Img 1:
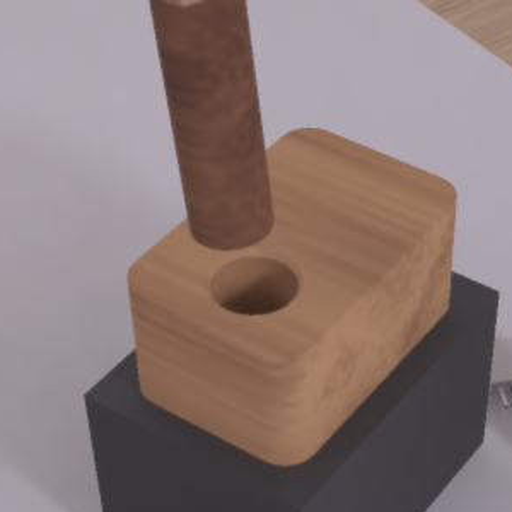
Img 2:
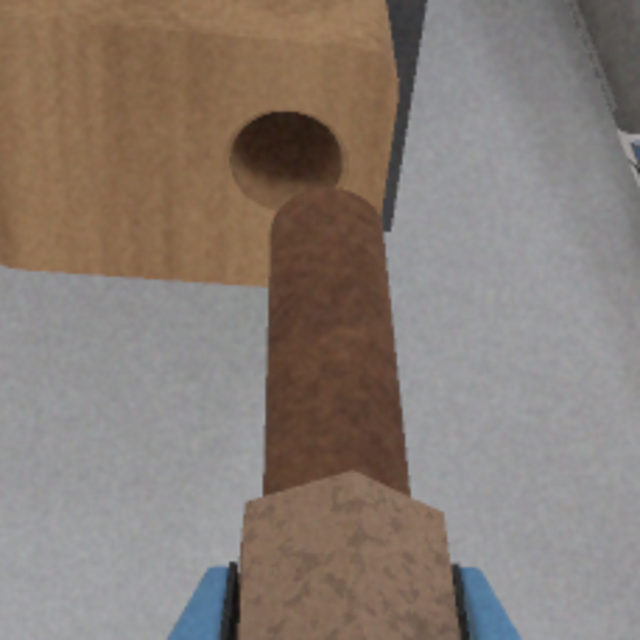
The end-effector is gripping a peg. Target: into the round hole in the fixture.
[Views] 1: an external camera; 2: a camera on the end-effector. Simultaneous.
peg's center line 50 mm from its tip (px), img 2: (337, 526)
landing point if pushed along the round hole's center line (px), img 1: (236, 299)
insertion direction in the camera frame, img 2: [-0.02, -0.62, 0.78]

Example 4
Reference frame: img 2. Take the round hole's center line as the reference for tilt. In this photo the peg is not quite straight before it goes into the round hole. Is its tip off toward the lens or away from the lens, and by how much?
Toward the lens, 5°

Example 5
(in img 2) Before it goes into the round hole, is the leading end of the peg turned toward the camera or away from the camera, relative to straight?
toward
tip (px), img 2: (327, 234)
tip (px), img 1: (231, 223)
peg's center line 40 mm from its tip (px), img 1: (202, 34)
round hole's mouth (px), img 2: (286, 166)
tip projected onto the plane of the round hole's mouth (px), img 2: (325, 168)
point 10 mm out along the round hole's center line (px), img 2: (284, 199)
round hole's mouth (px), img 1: (254, 281)

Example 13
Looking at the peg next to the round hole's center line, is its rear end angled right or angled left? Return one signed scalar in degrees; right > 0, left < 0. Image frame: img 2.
1
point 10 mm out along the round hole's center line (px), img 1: (252, 242)

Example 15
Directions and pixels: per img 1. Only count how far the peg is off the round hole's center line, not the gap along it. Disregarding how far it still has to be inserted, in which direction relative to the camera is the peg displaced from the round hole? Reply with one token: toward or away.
toward

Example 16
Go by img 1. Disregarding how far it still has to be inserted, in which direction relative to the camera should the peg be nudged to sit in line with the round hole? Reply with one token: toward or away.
away
